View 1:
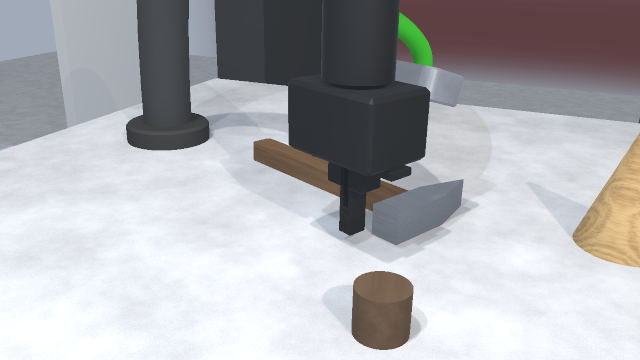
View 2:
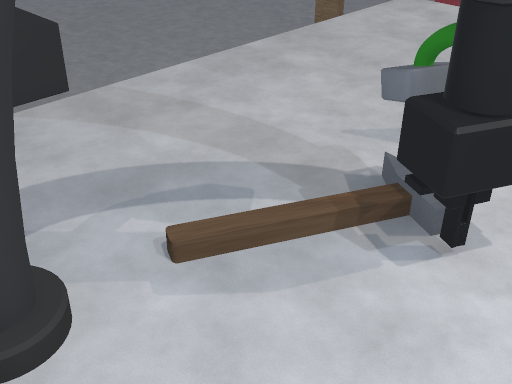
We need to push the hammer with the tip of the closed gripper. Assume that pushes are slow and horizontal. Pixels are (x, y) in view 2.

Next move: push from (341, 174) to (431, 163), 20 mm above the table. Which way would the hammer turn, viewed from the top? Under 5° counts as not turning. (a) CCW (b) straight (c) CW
c
